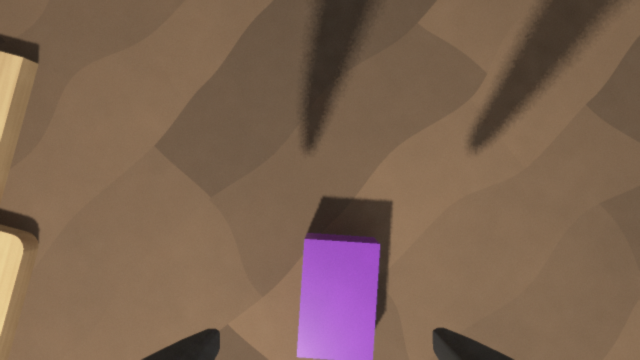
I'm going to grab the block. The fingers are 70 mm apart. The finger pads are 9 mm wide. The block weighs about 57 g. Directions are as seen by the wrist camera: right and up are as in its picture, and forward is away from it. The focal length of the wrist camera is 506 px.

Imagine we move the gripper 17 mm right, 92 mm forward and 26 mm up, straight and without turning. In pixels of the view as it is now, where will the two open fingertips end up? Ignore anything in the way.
(289, 231) and (426, 230)

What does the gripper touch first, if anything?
Nothing

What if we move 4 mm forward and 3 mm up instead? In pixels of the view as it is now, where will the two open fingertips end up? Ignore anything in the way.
(222, 327) and (430, 327)

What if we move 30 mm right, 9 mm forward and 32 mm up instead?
(311, 239) and (513, 238)
